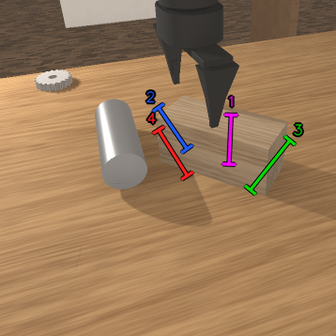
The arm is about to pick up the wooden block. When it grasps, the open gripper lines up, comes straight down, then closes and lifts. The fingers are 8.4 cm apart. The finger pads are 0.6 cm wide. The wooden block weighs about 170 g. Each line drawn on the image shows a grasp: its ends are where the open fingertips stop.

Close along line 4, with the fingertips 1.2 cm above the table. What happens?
It slips out as the fingers close.
